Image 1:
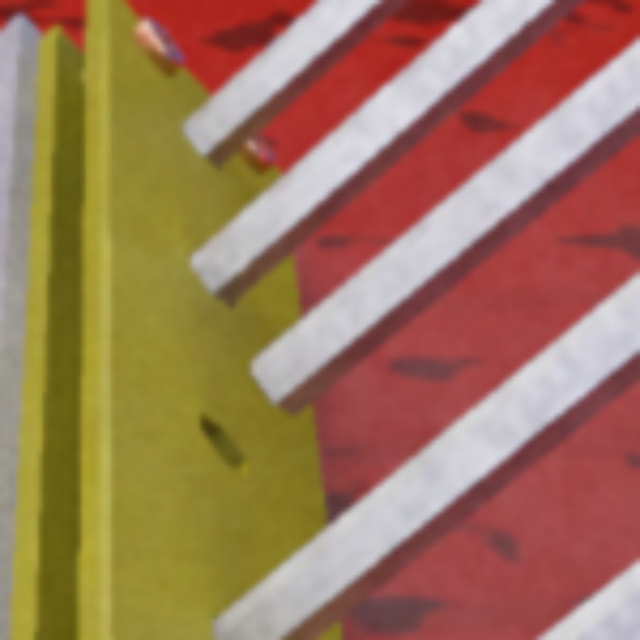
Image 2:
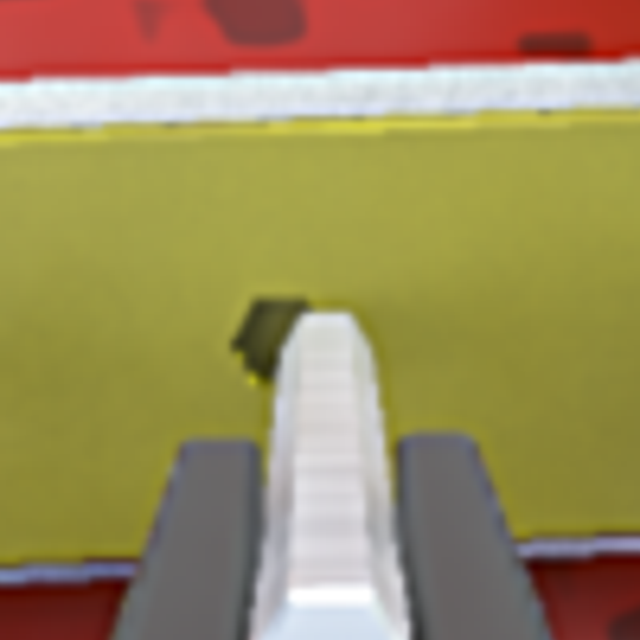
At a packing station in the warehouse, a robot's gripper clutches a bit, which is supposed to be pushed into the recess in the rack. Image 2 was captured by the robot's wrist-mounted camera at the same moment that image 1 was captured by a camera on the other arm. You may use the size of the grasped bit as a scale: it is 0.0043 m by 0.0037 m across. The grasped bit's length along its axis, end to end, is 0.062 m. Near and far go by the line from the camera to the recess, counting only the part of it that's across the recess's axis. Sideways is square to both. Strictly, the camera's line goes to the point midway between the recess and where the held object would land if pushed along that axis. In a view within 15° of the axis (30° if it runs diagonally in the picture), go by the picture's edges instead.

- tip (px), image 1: (271, 390)
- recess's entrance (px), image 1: (224, 445)
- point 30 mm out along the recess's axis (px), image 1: (605, 124)
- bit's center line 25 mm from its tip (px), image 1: (588, 129)
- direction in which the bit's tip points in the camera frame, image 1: [-0.74, 0.53, 0.41]
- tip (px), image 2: (326, 351)
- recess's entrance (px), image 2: (281, 342)
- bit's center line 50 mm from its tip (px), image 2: (329, 570)
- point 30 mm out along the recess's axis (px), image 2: (314, 446)
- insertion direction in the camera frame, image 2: [-0.10, 0.03, 0.99]
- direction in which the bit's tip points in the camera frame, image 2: [-0.05, 0.04, 1.00]
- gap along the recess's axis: 4 mm
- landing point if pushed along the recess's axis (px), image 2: (321, 340)
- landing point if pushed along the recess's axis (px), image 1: (223, 431)
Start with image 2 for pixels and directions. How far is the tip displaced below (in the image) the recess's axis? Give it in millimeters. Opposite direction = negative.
0
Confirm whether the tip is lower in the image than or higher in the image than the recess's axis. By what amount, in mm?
0 mm
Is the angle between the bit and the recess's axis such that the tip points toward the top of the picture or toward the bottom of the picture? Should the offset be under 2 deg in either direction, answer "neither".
neither
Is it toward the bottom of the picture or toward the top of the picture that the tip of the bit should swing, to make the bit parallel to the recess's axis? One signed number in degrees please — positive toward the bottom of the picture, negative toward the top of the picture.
0
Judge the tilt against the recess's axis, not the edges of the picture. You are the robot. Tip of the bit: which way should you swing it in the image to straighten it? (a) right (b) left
b
